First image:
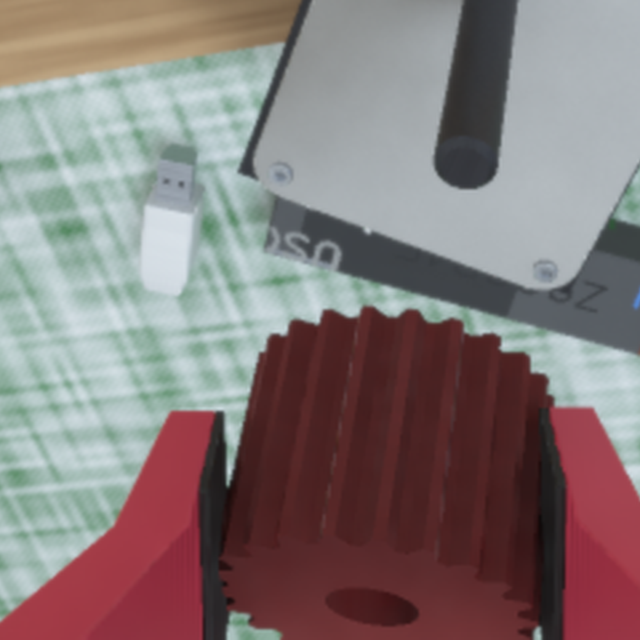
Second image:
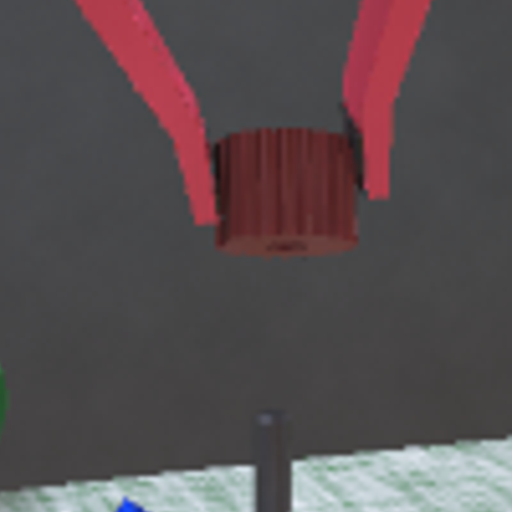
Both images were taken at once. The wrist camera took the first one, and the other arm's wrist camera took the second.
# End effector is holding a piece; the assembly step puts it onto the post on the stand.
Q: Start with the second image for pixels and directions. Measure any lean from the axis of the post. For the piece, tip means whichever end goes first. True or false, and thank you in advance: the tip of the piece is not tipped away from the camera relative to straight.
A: True
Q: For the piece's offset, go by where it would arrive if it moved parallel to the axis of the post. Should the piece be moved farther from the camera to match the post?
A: No
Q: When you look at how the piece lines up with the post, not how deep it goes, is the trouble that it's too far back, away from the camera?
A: Yes
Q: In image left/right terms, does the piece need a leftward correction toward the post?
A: Yes
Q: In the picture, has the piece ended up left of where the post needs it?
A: No
